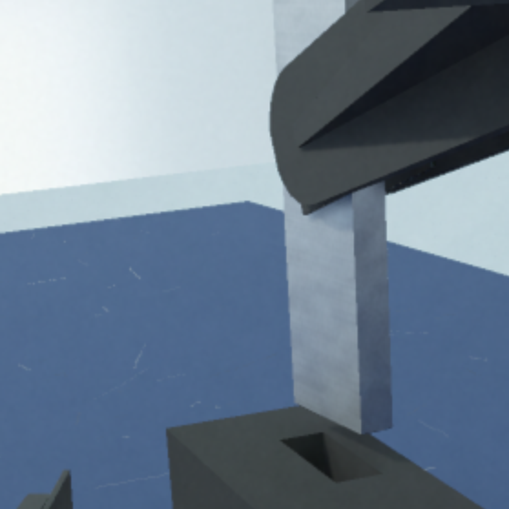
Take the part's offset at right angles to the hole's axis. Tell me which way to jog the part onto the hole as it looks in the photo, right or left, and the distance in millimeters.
Left, 2.1 millimeters

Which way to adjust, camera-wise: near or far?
Near.

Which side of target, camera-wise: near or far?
Far.
